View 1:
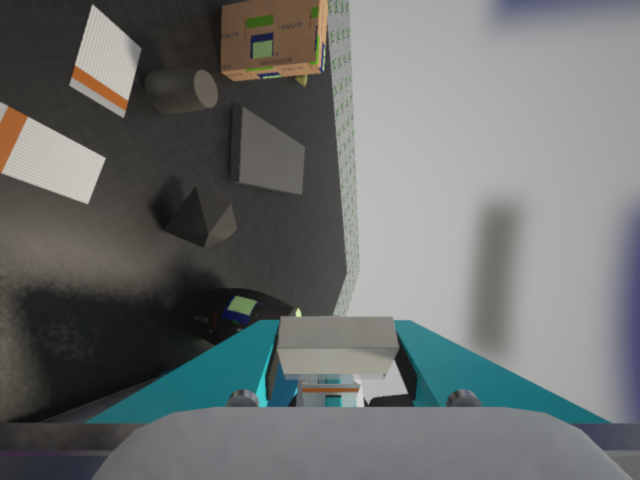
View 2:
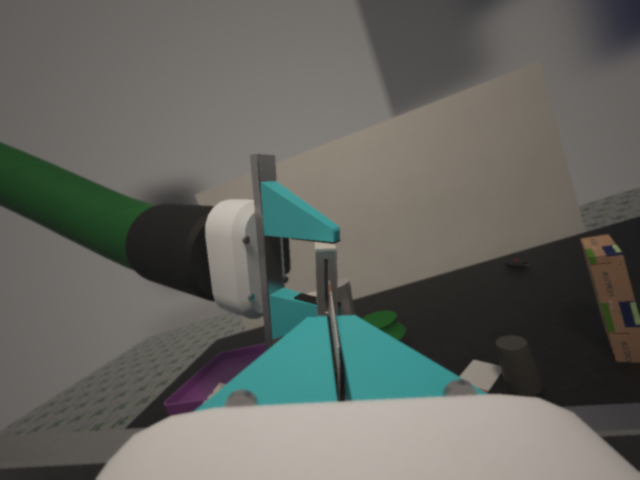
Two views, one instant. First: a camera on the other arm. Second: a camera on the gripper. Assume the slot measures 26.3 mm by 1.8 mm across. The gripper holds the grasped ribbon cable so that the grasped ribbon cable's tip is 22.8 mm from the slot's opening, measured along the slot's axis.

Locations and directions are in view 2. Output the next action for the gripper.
It's lined up and straight, so guide it straight in.
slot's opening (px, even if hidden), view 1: (334, 364)
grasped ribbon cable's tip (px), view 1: (331, 384)
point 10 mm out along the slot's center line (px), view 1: (333, 374)
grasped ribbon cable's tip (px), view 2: (329, 310)
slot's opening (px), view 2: (326, 286)
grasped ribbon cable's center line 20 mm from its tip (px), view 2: (333, 341)
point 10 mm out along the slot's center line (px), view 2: (328, 295)
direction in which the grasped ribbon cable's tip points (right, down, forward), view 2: [-0.02, -0.23, 0.97]
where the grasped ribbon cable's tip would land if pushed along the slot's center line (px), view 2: (326, 287)
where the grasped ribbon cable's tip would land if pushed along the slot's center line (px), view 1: (332, 364)
